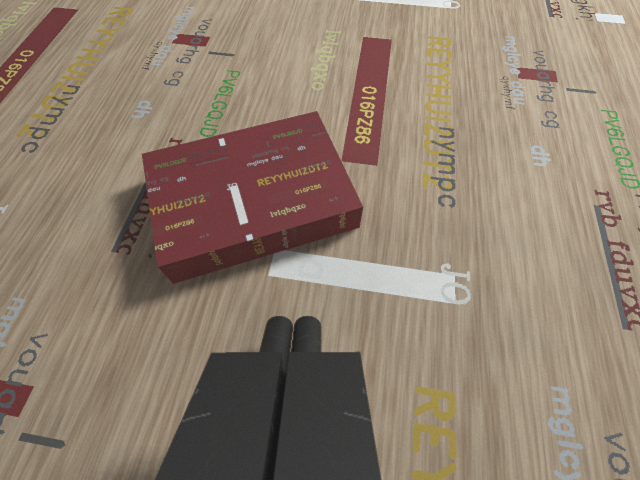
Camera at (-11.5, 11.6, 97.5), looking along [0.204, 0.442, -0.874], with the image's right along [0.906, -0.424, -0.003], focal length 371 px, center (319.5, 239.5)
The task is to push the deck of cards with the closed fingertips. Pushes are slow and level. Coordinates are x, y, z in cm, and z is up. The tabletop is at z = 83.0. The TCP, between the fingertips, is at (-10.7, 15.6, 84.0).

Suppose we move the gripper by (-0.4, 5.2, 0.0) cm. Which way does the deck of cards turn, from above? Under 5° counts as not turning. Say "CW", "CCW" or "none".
CW

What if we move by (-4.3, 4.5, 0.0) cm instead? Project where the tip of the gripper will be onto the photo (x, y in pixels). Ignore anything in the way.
(151, 270)
